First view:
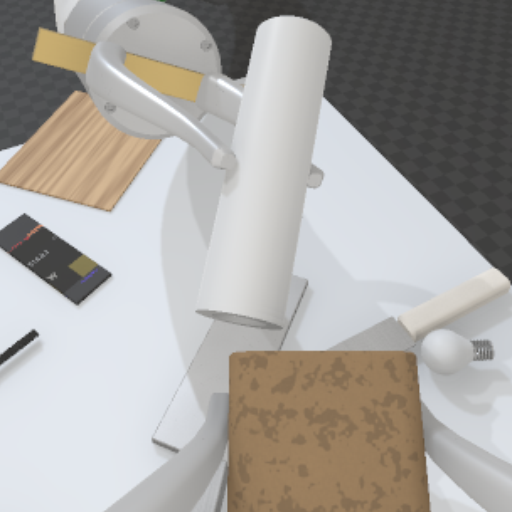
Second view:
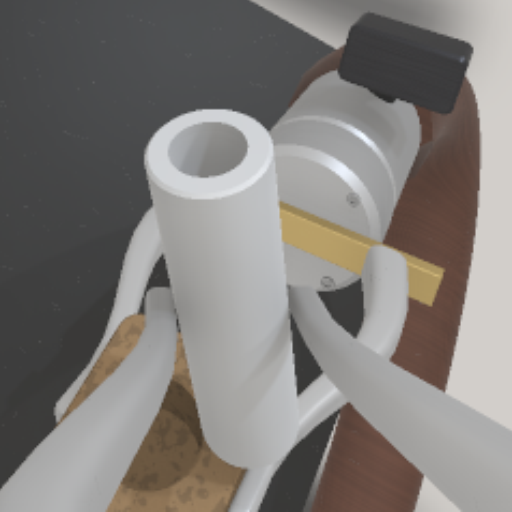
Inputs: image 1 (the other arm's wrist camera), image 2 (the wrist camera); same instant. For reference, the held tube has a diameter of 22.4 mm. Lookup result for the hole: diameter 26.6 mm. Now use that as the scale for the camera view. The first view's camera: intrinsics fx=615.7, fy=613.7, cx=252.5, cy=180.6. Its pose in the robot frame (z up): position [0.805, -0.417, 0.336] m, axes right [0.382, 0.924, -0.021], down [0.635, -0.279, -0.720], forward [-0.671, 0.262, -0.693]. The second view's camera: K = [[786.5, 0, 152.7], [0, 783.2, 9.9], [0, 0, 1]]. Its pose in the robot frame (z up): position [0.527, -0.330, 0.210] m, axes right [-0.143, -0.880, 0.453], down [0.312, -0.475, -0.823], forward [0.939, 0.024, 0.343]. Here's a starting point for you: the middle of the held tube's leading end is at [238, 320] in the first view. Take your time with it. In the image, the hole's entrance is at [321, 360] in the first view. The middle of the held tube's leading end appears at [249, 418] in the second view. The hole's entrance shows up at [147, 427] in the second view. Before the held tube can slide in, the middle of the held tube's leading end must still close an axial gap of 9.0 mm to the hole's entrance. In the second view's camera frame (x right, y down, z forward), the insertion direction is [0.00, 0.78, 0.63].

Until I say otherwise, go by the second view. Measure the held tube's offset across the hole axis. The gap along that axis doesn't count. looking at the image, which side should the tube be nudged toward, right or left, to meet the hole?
left
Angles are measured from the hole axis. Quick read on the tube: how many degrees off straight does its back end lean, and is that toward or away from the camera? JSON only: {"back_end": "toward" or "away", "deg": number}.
{"back_end": "away", "deg": 6}
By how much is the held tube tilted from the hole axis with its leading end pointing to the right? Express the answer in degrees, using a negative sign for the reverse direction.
9
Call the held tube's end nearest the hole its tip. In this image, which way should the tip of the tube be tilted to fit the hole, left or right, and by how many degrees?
Left, 9 degrees
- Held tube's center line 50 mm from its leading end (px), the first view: [274, 140]
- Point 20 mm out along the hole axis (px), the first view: [318, 284]
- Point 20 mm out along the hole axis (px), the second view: [147, 387]
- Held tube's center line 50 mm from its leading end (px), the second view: [227, 275]
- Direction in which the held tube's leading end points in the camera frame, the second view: [0.15, 0.83, 0.53]
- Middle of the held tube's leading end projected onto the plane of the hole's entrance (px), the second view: [246, 435]
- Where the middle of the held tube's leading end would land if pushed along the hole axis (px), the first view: [238, 357]
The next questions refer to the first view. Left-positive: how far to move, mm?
-21.0 mm
